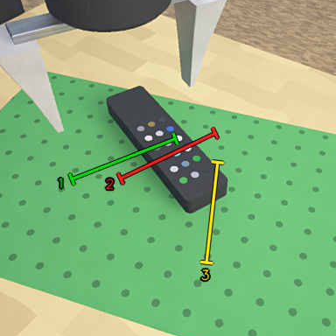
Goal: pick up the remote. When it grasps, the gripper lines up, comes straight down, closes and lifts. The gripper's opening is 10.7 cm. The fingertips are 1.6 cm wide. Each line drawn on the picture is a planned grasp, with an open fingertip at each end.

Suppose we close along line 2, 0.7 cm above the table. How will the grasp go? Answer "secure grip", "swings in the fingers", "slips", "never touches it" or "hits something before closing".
secure grip
